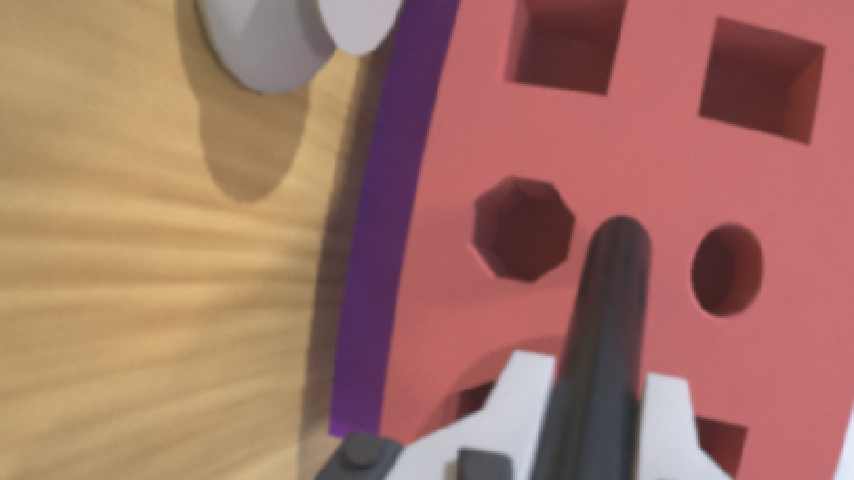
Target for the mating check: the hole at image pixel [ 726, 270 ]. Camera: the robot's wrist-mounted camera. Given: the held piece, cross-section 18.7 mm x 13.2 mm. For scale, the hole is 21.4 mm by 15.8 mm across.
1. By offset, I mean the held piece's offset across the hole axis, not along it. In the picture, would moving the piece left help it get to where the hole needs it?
No

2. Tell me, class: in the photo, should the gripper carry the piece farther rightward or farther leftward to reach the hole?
It should carry it farther rightward.

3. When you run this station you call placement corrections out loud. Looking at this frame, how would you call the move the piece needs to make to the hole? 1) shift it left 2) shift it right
2

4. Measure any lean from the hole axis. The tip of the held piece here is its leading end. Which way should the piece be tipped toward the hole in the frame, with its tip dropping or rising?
dropping

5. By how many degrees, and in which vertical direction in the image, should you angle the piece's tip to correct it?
34° down

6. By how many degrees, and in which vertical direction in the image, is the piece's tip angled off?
34° up

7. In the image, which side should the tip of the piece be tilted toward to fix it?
Left

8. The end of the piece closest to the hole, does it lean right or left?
It leans right.

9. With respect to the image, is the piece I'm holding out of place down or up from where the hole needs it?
up

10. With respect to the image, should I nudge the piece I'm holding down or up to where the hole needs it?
down

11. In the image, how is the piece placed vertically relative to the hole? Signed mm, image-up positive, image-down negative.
+3 mm
